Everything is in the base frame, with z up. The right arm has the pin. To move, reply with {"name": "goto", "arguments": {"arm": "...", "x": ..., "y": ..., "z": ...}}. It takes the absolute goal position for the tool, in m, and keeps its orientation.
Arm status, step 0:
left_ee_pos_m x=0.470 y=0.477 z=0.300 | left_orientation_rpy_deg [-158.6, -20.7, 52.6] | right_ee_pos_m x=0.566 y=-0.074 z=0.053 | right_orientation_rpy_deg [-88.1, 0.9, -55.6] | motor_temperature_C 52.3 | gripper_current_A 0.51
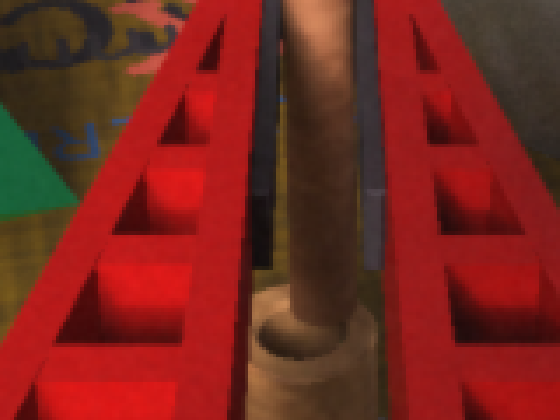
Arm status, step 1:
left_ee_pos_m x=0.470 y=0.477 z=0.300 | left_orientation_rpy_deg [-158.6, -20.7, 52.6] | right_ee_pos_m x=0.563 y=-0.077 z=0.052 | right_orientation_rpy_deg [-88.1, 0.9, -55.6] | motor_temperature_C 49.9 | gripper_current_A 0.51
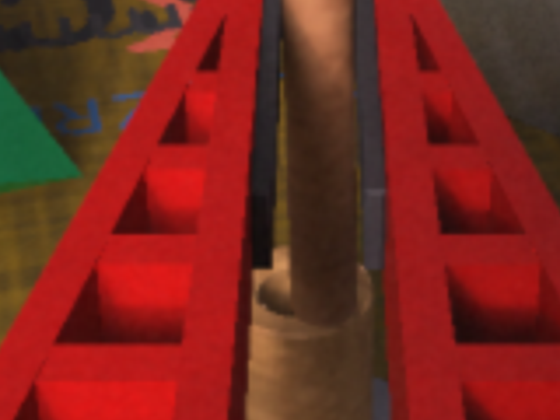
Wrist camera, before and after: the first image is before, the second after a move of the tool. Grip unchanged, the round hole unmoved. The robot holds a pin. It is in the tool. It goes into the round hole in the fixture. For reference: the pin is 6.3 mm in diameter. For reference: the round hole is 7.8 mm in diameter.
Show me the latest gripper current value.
0.51 A
